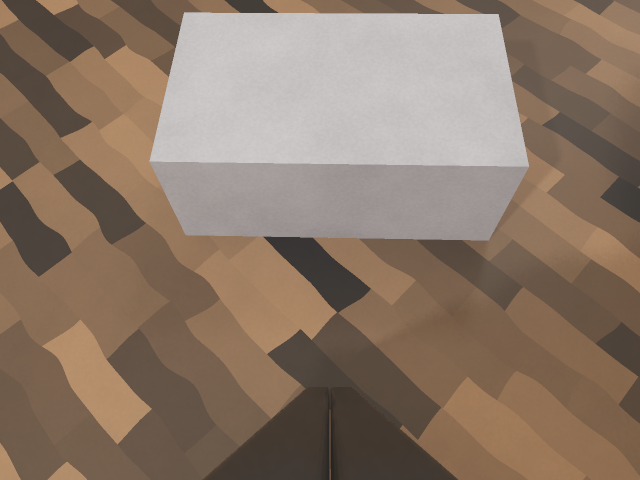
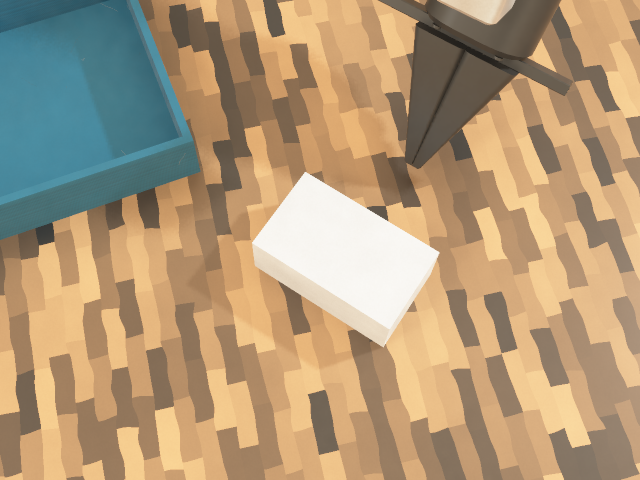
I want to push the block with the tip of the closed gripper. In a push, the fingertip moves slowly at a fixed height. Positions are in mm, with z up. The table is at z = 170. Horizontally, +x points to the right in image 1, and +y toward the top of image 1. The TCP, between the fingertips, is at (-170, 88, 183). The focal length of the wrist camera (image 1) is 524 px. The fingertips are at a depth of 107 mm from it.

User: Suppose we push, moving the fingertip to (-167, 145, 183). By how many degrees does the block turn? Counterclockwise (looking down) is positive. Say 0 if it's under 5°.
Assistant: 0

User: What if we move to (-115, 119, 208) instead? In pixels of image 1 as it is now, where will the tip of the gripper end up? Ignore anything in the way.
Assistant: (614, 204)

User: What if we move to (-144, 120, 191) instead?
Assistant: (444, 243)
